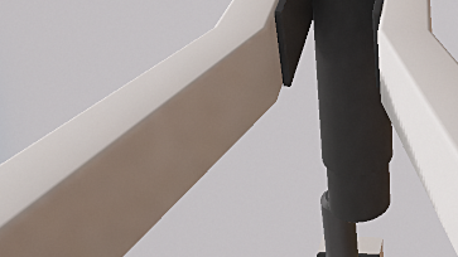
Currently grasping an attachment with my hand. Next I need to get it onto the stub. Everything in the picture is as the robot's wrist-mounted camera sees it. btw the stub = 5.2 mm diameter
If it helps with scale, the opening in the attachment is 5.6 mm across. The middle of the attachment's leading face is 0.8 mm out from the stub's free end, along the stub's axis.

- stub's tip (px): (336,195)
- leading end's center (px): (359,204)
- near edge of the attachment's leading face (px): (361,223)
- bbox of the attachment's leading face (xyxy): [329, 186, 390, 223]
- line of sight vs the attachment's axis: 53°
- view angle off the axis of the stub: 46°
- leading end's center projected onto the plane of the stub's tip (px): (360,208)
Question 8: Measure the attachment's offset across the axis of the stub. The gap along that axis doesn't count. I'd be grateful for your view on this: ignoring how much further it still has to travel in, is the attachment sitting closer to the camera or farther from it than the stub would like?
closer
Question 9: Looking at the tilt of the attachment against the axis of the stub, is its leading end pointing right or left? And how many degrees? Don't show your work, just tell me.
1° left
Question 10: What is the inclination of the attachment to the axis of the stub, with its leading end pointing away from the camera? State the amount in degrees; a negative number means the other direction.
-8
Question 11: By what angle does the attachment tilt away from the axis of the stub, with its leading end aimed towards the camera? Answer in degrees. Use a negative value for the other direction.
8
